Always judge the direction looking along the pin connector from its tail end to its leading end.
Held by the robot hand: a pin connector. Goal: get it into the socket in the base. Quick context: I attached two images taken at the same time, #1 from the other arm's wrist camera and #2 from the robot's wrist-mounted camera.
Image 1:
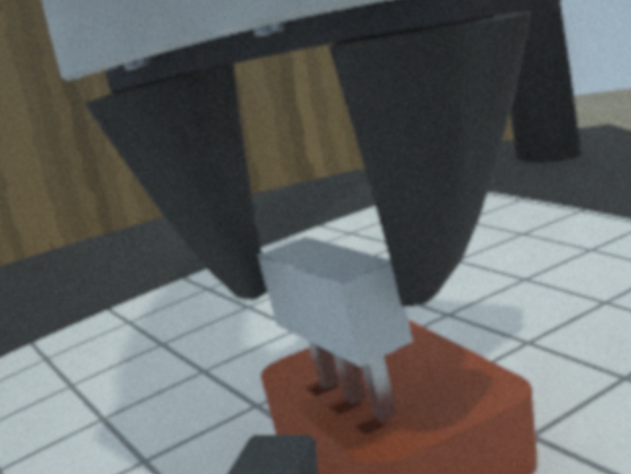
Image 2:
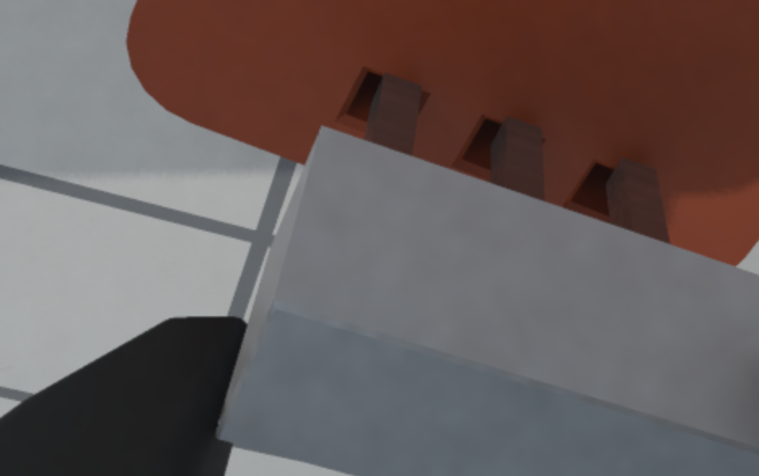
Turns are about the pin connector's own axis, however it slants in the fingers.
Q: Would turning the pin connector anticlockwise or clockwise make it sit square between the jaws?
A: anticlockwise
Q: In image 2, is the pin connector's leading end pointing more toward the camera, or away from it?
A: away
